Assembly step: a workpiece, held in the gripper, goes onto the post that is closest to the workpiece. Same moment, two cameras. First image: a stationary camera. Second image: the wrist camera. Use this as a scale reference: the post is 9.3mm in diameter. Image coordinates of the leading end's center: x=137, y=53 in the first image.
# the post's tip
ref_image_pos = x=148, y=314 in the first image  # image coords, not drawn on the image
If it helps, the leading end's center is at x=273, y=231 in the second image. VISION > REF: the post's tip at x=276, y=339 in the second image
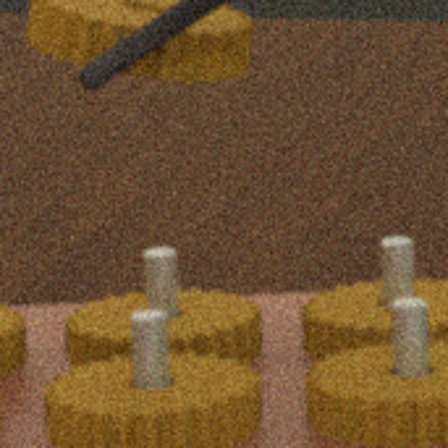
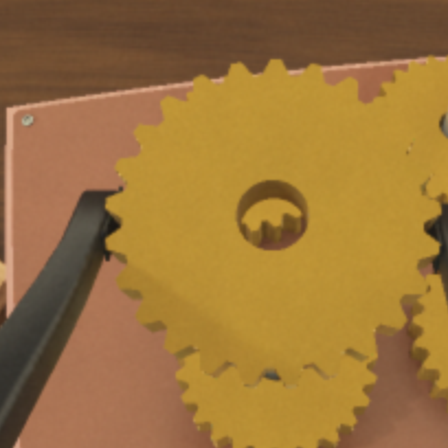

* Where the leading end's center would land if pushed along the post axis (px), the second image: x=272, y=343
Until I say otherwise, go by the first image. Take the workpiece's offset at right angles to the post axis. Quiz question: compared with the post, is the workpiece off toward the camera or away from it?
Toward it
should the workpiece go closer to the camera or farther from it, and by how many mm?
farther from the camera, 1 mm
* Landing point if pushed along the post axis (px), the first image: x=152, y=315
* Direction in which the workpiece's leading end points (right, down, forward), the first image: [-0.17, 0.96, 0.23]
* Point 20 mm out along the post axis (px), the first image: x=144, y=240
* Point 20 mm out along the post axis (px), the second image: x=277, y=314
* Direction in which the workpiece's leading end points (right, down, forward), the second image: [-0.01, 0.18, 0.98]
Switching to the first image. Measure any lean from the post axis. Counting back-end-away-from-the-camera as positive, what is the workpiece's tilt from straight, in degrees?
-3 degrees
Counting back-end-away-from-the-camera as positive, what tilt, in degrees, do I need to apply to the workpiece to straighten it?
3 degrees
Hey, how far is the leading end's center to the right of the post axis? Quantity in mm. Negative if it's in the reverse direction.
1
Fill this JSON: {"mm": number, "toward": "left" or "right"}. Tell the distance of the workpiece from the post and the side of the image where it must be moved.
{"mm": 1, "toward": "left"}
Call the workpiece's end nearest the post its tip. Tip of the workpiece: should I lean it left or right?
Right.
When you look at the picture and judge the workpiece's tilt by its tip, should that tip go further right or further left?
The tip should go further right.
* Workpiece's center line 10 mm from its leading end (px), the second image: x=272, y=218
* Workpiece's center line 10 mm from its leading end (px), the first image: x=142, y=15
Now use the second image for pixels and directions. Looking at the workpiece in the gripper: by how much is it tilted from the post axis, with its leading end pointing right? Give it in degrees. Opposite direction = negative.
1
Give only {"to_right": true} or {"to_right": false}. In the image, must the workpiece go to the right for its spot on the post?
{"to_right": true}
